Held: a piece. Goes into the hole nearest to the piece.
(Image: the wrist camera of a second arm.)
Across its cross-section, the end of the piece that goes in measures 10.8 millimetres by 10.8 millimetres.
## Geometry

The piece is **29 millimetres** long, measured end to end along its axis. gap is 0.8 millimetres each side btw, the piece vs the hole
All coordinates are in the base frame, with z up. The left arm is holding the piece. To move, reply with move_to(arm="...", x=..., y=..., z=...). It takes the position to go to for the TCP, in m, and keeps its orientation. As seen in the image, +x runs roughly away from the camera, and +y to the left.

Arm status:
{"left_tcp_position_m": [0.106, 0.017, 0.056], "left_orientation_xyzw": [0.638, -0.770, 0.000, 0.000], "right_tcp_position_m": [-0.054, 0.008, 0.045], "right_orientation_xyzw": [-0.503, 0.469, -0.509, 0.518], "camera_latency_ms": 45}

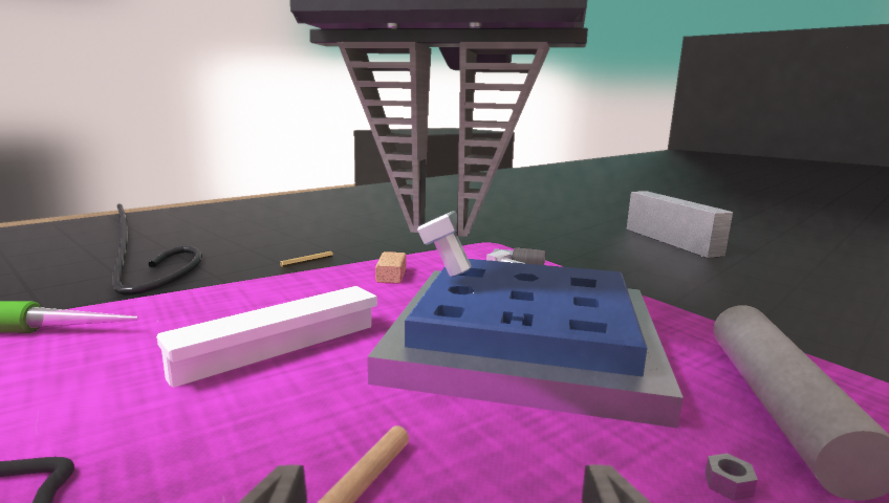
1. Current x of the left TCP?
0.106 m
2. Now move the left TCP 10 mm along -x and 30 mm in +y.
move_to(arm="left", x=0.096, y=0.047, z=0.056)
